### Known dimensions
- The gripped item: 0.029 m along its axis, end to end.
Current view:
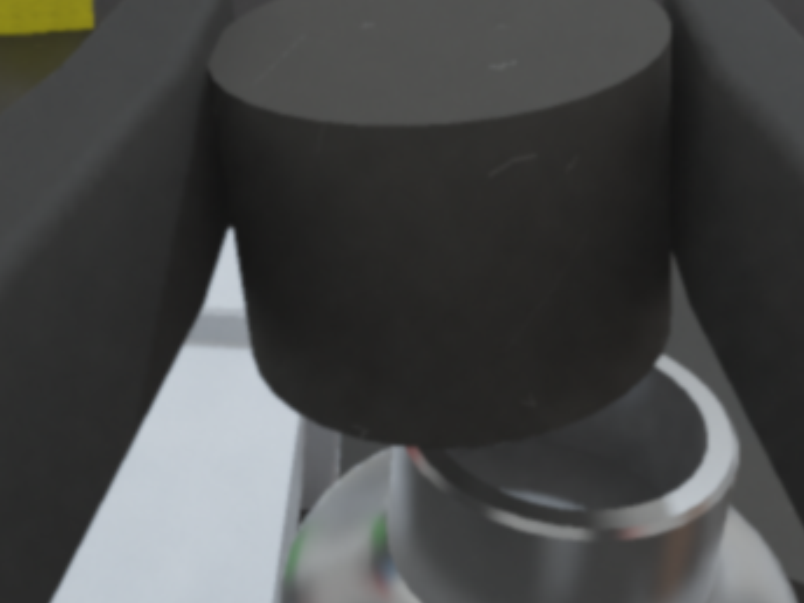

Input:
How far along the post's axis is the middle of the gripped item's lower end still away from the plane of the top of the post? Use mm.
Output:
12 mm
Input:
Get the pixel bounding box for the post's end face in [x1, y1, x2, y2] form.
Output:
[404, 323, 731, 528]
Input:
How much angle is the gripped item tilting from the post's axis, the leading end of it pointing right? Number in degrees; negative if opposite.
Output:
9
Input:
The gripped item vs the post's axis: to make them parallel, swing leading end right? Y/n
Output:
No
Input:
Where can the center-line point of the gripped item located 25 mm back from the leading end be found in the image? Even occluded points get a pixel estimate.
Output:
(442, 76)
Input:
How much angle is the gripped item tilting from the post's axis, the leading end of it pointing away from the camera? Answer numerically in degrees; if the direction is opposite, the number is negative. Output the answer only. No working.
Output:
1
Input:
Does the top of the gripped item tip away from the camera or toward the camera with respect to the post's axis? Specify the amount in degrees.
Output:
Toward, 1°
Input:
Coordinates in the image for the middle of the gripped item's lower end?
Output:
(461, 316)
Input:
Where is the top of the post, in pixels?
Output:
(567, 414)
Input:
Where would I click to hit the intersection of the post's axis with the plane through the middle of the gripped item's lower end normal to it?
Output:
(581, 312)
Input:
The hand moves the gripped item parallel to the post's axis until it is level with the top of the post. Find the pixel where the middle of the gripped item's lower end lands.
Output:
(450, 419)
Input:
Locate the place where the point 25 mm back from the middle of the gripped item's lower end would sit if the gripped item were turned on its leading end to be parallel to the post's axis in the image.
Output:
(484, 76)
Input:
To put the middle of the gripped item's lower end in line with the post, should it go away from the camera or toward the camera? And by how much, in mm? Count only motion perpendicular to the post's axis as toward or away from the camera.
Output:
Away, 4 mm
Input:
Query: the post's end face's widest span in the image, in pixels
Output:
332 px
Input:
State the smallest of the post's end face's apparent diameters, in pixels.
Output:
198 px
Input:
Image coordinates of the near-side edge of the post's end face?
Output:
(561, 526)
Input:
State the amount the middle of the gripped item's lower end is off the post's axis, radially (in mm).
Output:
12 mm
